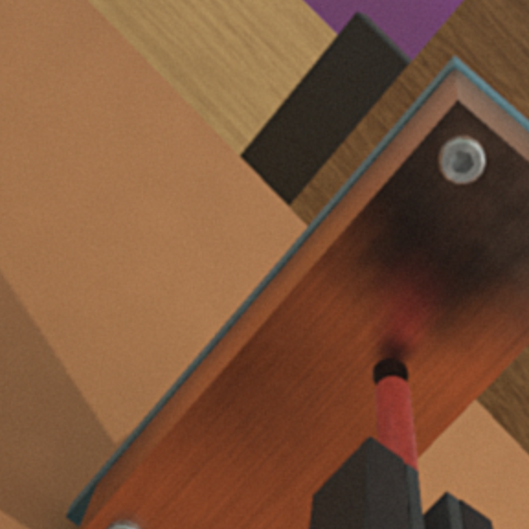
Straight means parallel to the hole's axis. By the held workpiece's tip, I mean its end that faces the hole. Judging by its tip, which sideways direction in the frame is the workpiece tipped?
Left
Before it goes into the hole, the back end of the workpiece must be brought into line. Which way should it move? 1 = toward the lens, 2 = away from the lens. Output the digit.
1
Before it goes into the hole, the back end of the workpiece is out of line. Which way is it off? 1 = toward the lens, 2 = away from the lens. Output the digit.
2
